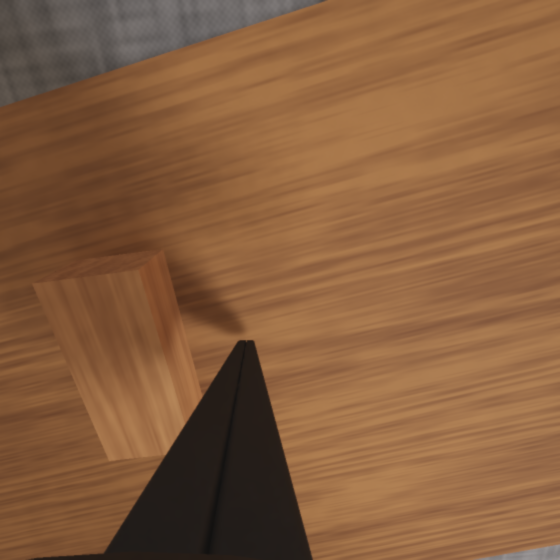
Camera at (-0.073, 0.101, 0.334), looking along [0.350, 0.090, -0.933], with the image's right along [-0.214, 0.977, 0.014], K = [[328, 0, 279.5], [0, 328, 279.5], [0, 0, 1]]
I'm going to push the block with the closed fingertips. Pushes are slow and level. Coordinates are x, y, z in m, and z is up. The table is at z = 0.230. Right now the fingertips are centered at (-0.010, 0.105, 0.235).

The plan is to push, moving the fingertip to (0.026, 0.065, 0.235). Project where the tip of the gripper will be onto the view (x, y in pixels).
(125, 404)

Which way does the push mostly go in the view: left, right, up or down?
left

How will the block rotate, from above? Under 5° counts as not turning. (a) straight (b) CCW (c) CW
c
